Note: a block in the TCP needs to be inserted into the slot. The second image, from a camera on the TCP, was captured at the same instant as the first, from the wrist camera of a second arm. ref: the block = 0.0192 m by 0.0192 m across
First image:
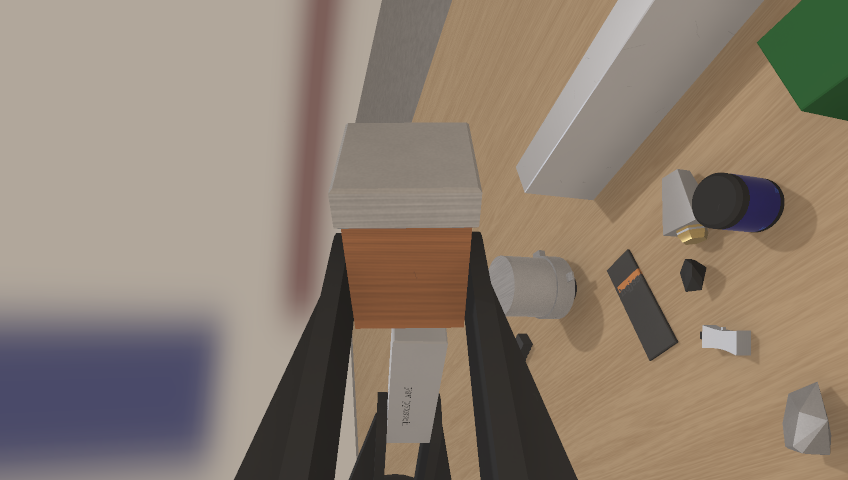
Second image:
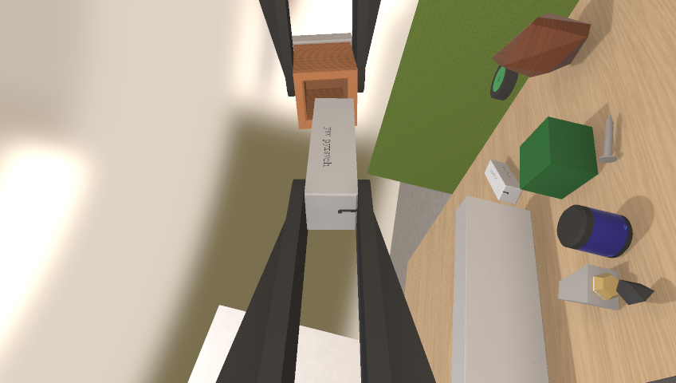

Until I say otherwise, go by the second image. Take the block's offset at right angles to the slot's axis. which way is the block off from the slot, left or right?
right
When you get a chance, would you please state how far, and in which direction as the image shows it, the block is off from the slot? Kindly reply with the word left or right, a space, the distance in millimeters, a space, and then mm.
right 3 mm
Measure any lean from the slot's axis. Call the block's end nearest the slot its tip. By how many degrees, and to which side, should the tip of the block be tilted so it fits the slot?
4.7° to the left
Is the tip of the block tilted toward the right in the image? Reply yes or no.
yes
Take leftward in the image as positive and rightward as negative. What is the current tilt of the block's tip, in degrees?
-4.7°
